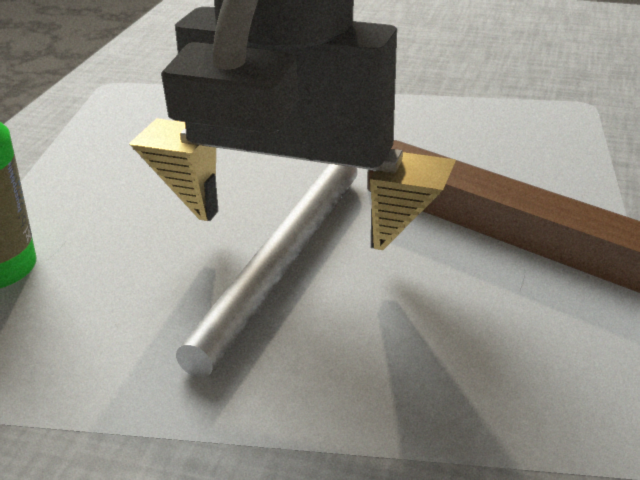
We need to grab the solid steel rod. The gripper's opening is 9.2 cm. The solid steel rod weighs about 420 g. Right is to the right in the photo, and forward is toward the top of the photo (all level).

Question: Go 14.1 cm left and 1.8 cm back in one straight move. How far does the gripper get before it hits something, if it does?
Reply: About 4.6 cm
